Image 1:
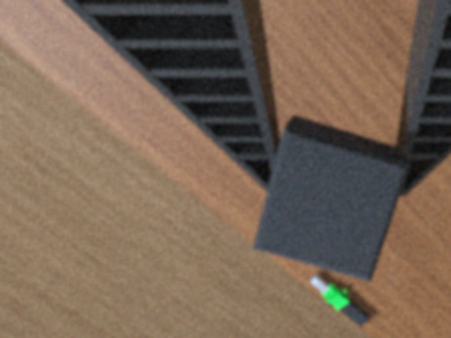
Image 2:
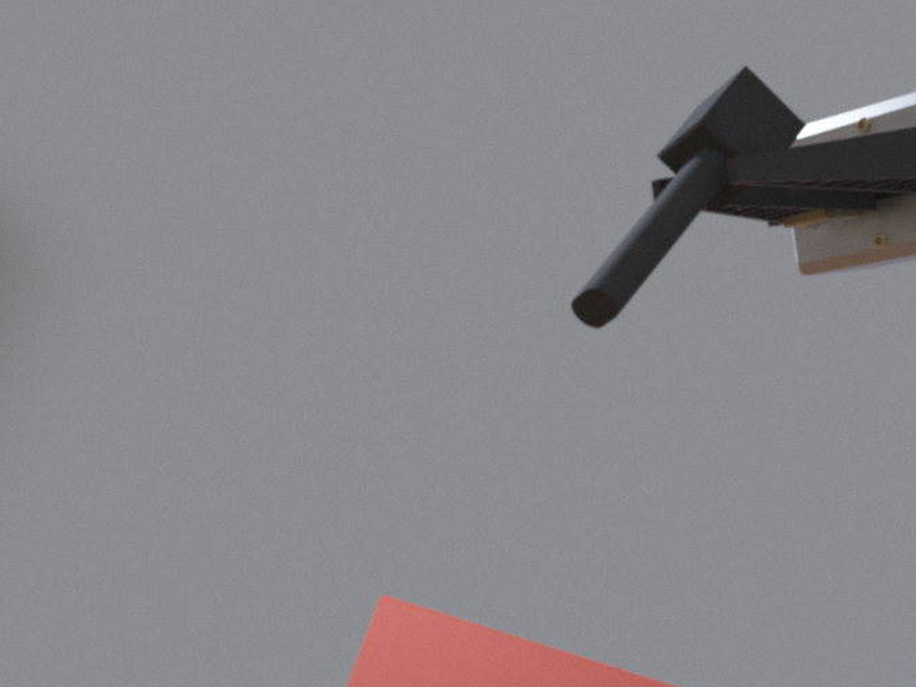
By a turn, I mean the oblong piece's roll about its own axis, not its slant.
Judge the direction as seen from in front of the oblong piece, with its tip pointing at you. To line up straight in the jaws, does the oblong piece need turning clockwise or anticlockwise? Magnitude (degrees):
clockwise, 17°
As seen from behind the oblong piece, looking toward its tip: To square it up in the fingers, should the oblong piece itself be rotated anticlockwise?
yes
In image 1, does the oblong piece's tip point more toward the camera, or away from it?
away
